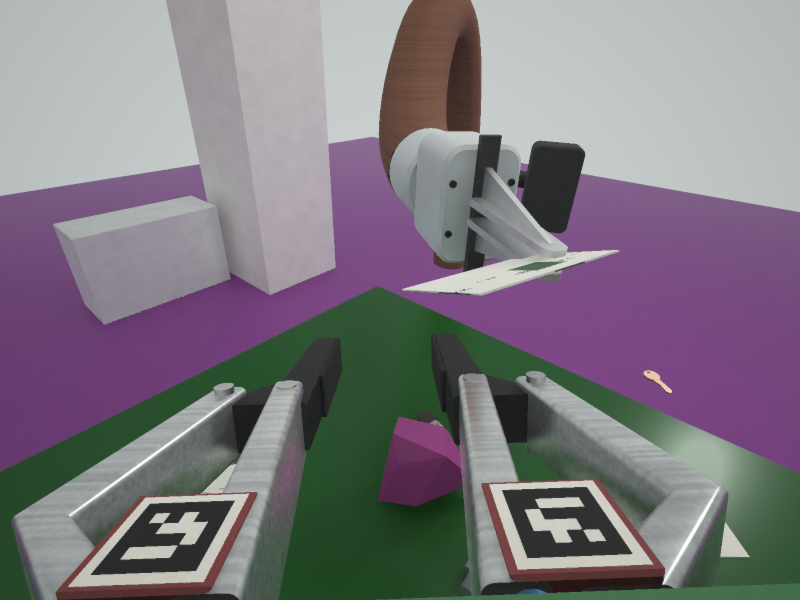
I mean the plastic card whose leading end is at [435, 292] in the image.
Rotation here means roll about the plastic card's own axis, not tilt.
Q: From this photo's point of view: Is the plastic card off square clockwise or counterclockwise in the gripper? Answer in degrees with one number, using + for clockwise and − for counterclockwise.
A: -23
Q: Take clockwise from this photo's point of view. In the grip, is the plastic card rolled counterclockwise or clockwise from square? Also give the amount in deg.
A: Counterclockwise, 23°
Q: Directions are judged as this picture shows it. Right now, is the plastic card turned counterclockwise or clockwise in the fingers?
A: Counterclockwise
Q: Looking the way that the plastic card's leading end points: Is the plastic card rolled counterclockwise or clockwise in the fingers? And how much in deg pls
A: Clockwise, 23°
